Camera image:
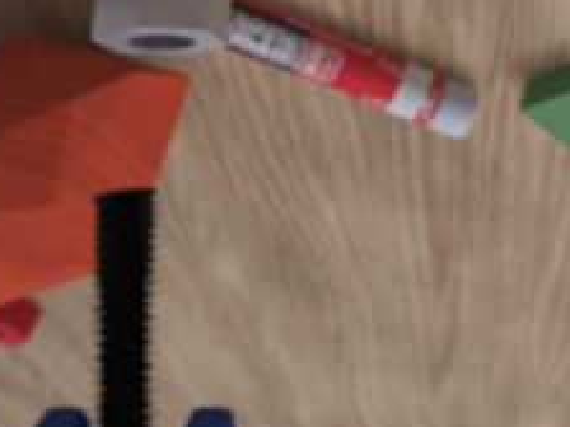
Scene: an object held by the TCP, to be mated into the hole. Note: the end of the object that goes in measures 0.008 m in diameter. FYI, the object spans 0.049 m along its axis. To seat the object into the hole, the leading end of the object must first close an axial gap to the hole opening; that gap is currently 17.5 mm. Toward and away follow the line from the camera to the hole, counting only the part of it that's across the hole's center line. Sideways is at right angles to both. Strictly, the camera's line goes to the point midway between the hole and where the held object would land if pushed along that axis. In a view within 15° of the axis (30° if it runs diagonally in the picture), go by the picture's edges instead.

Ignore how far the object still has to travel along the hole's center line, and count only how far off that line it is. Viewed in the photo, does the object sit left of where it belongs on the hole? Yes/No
Yes
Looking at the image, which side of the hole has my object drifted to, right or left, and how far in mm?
Left, 2.6 mm
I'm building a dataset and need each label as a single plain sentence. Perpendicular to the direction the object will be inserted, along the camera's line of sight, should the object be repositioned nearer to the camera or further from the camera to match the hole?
It should be repositioned nearer to the camera.
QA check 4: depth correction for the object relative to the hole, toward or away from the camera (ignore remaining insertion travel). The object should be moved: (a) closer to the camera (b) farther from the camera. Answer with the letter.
a
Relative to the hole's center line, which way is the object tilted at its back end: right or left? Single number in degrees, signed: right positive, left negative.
5
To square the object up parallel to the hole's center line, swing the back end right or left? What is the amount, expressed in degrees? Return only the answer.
5° left
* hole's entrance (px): (162, 42)
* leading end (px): (125, 192)
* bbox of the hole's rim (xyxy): [126, 34, 196, 50]
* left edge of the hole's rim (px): (126, 41)
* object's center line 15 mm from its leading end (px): (124, 312)
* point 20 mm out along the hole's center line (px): (147, 200)
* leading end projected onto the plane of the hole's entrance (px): (138, 63)
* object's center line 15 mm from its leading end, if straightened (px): (113, 313)
